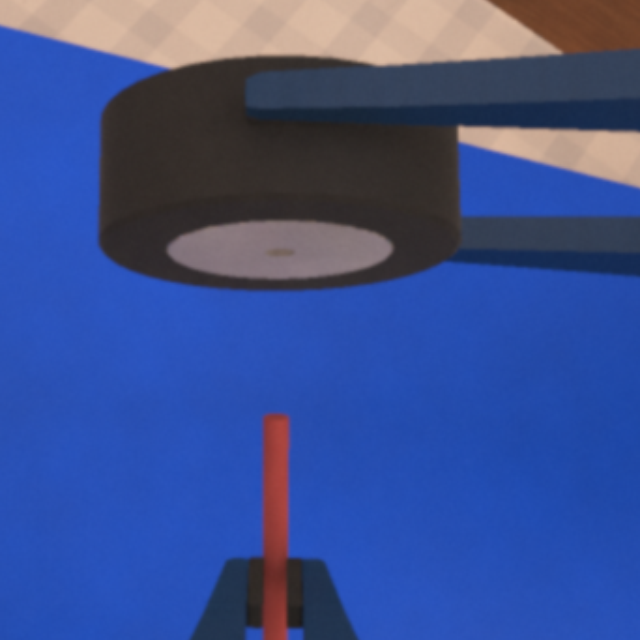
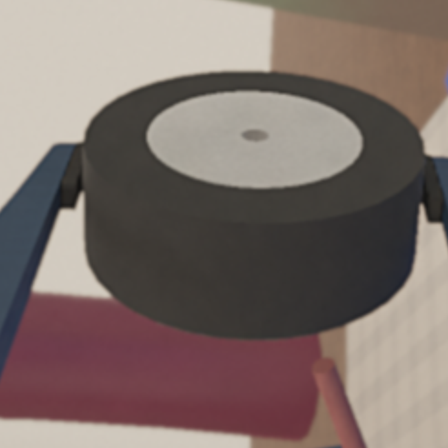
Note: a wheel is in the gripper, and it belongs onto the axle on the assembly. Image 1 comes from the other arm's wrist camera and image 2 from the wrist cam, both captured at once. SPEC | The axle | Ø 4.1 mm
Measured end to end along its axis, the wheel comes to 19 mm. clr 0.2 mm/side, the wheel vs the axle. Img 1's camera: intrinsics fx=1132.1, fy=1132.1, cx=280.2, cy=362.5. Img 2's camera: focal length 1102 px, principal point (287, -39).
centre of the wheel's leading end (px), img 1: (280, 252)
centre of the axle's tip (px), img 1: (276, 416)
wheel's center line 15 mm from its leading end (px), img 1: (279, 157)
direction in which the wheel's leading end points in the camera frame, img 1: [0.01, 0.99, -0.16]
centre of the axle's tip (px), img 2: (323, 365)
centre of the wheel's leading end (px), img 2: (250, 241)
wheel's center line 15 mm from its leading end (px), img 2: (254, 159)
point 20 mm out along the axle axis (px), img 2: (285, 267)
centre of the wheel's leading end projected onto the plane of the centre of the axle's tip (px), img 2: (302, 372)
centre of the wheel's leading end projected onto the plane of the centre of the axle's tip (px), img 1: (279, 423)

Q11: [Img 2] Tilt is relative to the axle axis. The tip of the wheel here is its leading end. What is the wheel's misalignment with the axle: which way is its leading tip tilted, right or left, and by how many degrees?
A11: Left, 21 degrees

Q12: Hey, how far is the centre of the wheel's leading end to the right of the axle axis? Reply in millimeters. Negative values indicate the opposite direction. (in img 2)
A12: -3.7

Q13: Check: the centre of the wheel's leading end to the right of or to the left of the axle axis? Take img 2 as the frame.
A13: left

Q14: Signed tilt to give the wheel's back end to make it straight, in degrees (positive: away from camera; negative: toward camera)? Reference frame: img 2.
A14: +5°

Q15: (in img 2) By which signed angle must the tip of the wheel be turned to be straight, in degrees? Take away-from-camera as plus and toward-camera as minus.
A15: -5°

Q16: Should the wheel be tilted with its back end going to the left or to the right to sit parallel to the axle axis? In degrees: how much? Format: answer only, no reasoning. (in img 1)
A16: right, 1°
